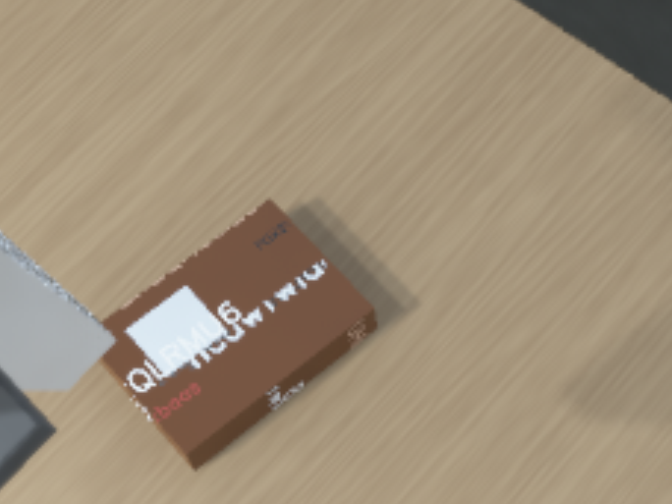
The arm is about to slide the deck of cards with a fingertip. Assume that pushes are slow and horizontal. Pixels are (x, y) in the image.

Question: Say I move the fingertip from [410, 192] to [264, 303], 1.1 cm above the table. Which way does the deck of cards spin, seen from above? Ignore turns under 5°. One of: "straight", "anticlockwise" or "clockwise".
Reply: straight
